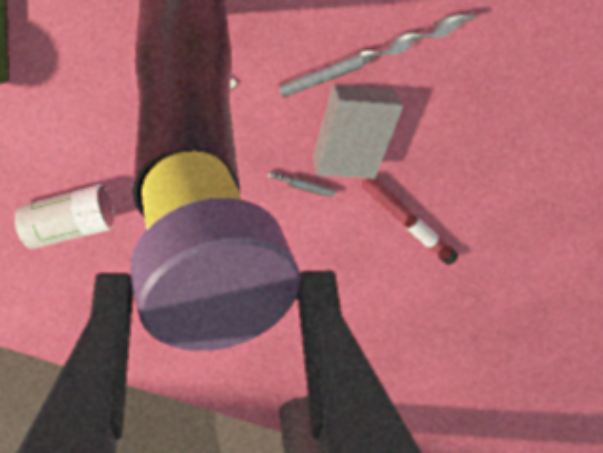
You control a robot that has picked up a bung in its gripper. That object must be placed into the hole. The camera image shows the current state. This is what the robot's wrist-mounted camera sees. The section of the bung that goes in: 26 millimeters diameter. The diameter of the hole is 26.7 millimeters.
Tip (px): (187,189)
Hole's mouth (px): (186,194)
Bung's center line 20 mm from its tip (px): (202,240)
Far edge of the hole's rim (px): (187,230)
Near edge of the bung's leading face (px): (186,152)
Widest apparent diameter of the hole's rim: 98 px
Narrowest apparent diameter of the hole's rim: 76 px
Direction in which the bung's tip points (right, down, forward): [-0.20, -0.71, 0.68]
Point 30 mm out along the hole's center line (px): (188,276)
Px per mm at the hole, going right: 3.7
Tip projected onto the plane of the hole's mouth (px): (187,181)
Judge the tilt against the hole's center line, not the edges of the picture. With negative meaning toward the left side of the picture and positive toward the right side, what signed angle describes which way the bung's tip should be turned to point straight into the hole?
+10°
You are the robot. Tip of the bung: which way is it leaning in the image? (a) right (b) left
b
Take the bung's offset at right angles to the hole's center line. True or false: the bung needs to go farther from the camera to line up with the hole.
True
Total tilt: 10°
